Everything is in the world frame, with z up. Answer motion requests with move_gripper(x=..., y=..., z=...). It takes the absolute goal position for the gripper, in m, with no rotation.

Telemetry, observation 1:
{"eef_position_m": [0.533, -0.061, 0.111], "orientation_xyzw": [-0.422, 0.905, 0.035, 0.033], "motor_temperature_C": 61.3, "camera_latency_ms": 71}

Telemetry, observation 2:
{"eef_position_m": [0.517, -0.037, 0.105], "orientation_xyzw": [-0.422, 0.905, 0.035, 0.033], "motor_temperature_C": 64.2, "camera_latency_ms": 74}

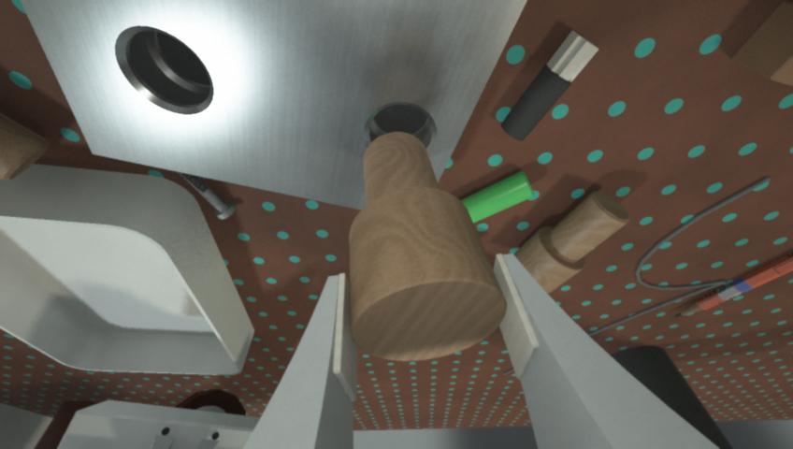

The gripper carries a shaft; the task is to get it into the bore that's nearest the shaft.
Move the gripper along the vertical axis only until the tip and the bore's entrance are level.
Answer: move_gripper(x=0.517, y=-0.037, z=0.094)

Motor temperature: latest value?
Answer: 64.2 C

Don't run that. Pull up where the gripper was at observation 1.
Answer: [0.533, -0.061, 0.111]
